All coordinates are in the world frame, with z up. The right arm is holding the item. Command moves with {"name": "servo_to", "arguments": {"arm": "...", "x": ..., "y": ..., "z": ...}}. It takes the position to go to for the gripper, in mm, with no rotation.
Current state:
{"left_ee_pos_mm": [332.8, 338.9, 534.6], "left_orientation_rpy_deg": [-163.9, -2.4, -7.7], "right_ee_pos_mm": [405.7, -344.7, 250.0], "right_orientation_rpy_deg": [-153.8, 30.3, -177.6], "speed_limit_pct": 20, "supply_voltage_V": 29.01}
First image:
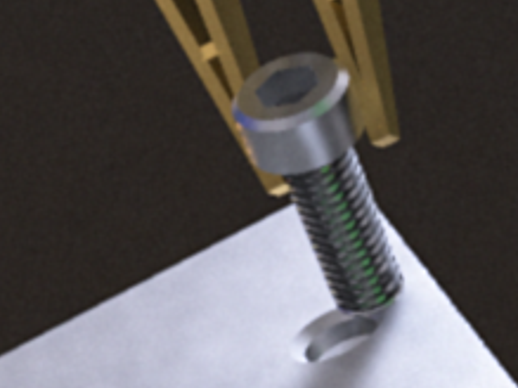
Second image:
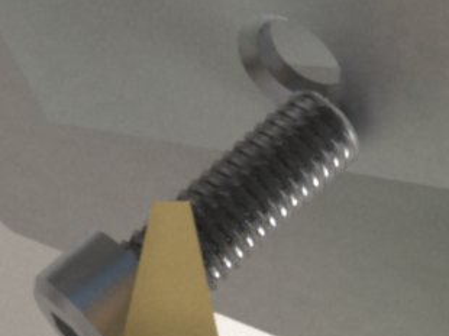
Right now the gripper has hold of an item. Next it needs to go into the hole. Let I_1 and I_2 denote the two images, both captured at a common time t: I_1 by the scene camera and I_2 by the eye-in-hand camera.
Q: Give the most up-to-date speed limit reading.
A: 20%
